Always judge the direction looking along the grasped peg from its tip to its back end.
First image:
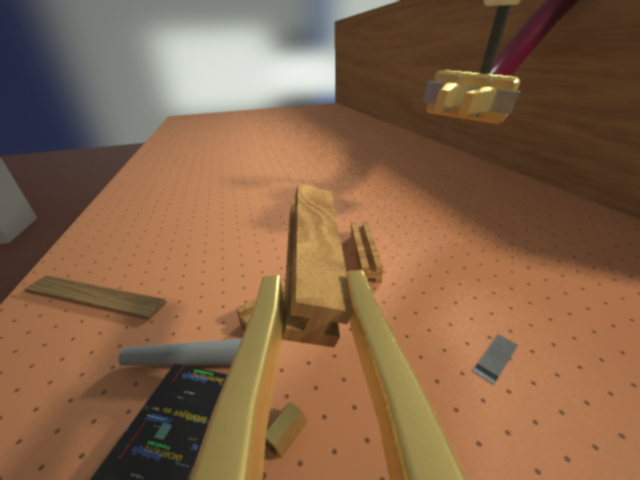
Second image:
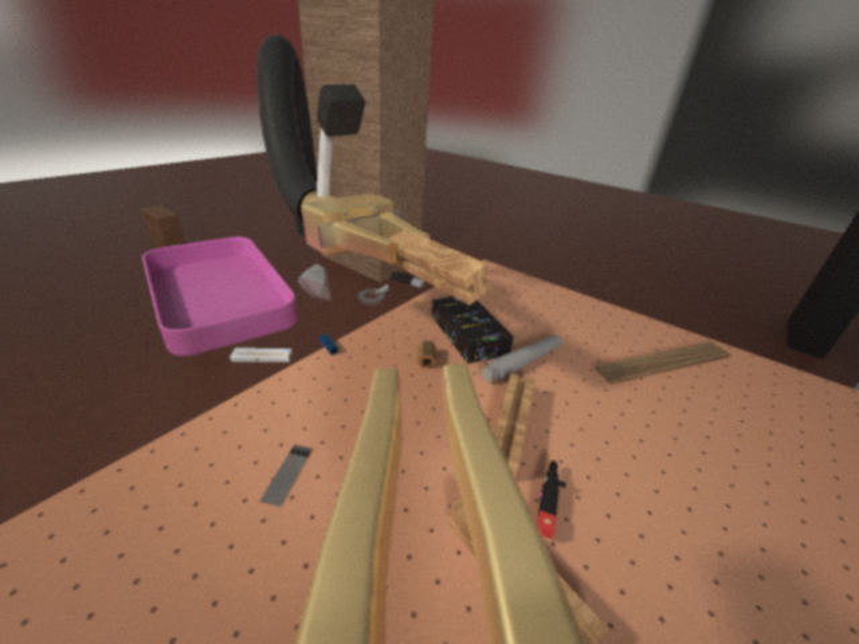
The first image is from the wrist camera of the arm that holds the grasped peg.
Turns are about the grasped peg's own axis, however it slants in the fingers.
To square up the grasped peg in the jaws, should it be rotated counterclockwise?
no
